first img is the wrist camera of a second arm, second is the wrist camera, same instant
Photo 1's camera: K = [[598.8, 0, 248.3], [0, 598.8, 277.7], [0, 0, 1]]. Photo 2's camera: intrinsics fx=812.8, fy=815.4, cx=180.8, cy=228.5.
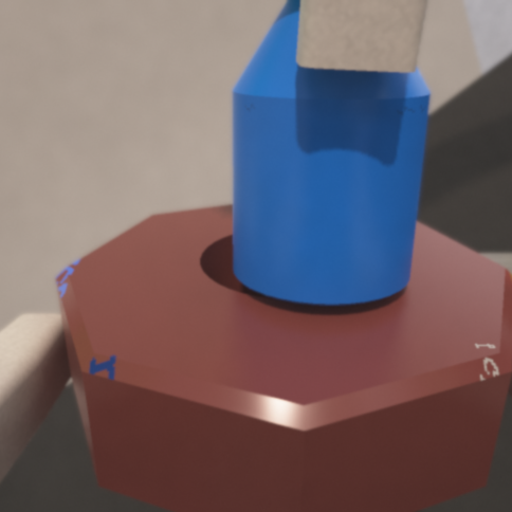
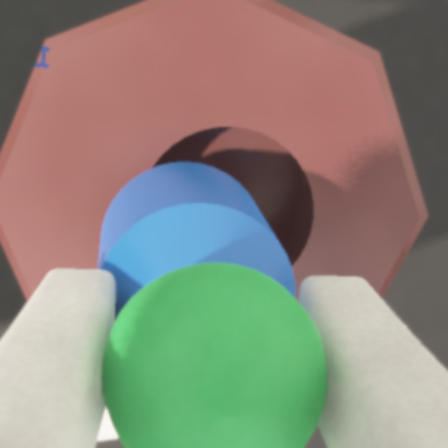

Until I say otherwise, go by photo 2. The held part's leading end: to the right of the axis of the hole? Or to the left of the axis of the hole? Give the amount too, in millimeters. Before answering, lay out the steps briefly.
Leading end at (182, 241), hole at (226, 213)
Gap along the axis ≈ 1.1 mm
Pushed straight in, it lands at (182, 239)
Its miss has a component of 45.7 px to the left
Scale that way ≈ 5.82 px/mm
Offset = 45.7 / 5.82 = 7.9 mm
Final answer: 7.9 mm left

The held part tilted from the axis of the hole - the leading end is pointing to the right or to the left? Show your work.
Leading end at (182, 241)
50 mm back along its center line: (213, 373)
If it were straight, that would be at (181, 371)
The difference has a component of 32.1 px to the right
At about 8.9 px/mm, that's 32.1 / 8.9 = 3.6 mm
Its rear end leans asin(3.6 / 50) = 4° that way, so its leading end points to the left
Final answer: Left

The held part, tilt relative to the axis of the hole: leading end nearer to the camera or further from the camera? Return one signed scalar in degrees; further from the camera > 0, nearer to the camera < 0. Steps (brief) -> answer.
If it were straight, the held part would be seen about 17° from end-on
It's seen about 18° from end-on
Its rear end leans 18 - 17 = 1° further from the camera, so its leading end points nearer to the camera
Final answer: -1

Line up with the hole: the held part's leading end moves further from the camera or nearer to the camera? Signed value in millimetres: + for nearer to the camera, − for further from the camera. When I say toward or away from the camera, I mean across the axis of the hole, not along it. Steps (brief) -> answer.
Photo 2: leading end at (182, 241), hole at (226, 213)
Photo 1: leading end at (320, 271), hole at (286, 258)
Let g be the gap along the axis, d the offset away from photo 2's camera, and s the offset to the right in photo 2
s ≈ -7.9 mm
In photo 2 it looks 3.3 mm out along the axis: 0.26 g + 0.96 d + 0.1 s = 3.3
In photo 1 it looks -1.8 mm out along the axis: 0.91 g + 0.08 d + 0.4 s = -1.8
Solving: g = 1.1 mm, d = 3.9 mm
Final answer: 3.9
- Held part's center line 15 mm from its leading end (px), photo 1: (325, 178)
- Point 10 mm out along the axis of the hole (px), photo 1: (288, 203)
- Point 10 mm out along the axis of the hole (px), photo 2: (229, 230)
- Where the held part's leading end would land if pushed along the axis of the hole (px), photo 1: (319, 277)
